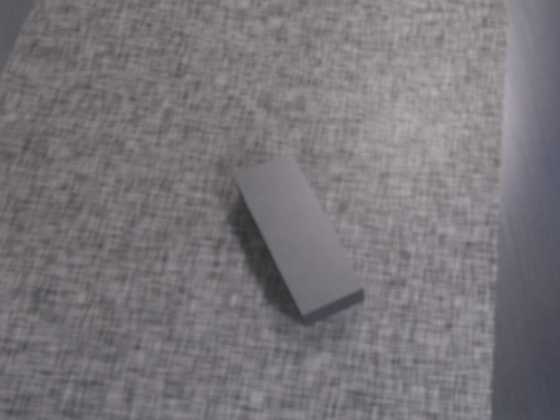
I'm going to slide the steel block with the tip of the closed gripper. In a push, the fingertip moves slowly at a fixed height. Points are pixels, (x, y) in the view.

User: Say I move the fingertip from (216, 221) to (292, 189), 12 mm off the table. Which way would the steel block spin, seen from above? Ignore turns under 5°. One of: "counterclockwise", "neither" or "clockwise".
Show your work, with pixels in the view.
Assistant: In the view, it goes mostly right.
The center of mass is at (298, 237).
The push's line passes above the center of mass.
Pushing right, above the center of mass, turns it clockwise.
Answer: clockwise
